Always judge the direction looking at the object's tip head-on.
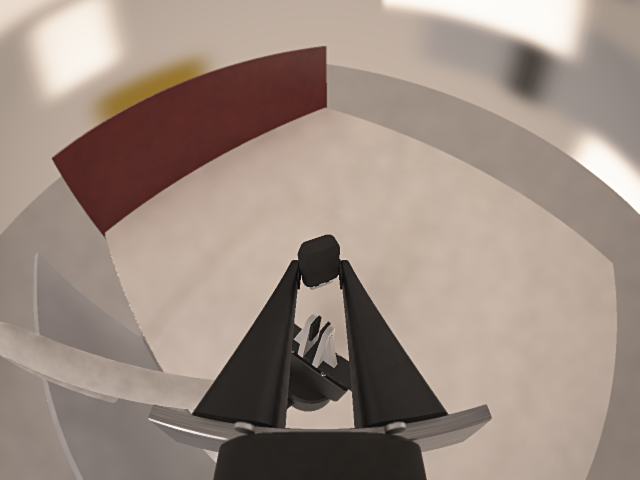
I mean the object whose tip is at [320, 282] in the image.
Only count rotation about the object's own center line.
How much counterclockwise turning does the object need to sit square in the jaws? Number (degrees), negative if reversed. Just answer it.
22
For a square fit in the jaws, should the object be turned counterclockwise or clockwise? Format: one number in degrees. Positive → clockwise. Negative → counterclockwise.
-22
